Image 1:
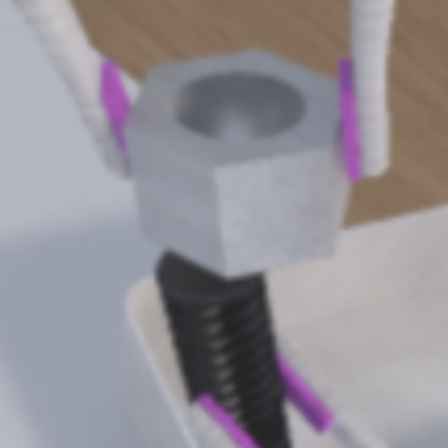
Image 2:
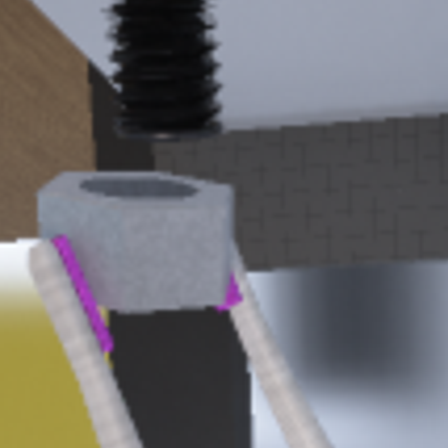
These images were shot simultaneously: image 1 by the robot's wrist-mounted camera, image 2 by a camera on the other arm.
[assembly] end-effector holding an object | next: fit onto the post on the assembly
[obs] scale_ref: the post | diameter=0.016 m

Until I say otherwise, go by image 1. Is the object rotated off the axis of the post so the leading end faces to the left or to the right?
Left

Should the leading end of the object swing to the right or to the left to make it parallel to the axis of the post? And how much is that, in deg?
4° right

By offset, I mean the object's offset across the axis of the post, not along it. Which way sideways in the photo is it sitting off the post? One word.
right

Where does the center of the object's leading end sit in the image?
(248,216)

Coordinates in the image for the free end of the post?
(208,263)

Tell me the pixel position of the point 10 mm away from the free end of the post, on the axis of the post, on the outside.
(193,191)

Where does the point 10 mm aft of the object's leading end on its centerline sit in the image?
(241,136)

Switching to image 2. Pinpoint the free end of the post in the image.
(170,132)

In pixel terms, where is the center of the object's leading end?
(139,187)

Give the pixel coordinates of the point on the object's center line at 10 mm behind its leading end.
(141,260)

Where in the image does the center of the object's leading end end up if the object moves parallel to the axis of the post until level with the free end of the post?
(134,139)

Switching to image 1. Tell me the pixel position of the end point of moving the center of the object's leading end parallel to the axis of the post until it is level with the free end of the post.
(255,260)
